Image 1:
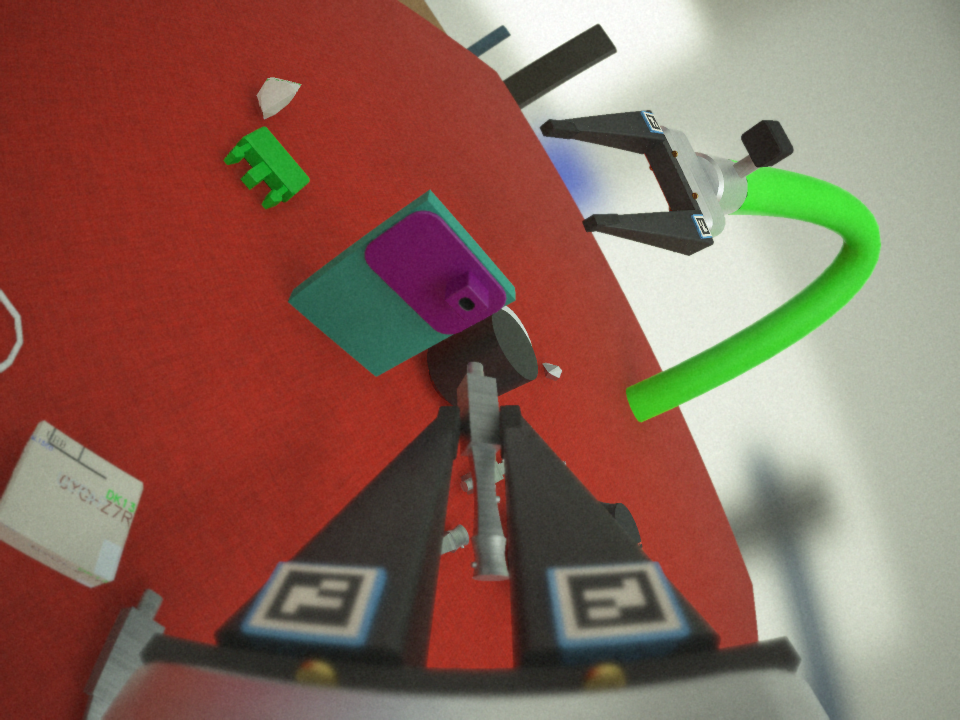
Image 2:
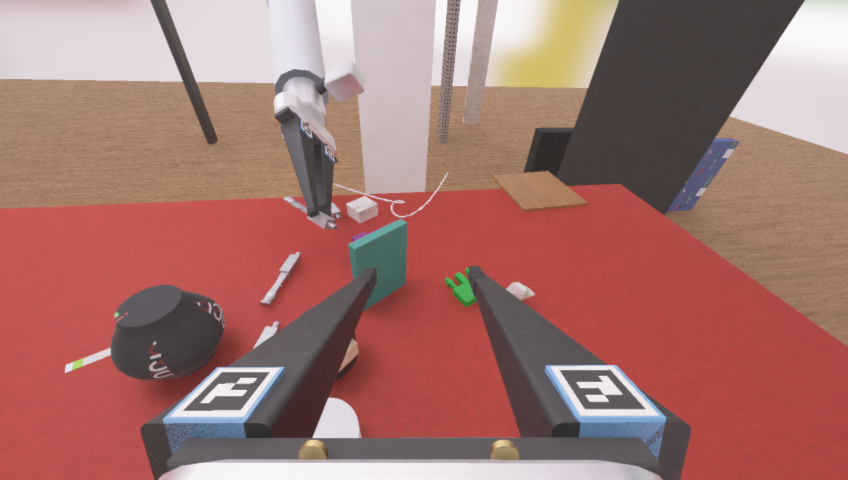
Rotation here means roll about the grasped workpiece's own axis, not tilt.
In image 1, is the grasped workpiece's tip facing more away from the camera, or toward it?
away

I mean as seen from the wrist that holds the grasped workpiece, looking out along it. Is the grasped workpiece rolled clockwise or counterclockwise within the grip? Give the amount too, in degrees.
clockwise, 24 degrees

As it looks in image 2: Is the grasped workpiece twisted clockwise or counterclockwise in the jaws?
counterclockwise

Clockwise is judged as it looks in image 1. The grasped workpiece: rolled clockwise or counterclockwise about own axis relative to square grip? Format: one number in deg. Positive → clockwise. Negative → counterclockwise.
24
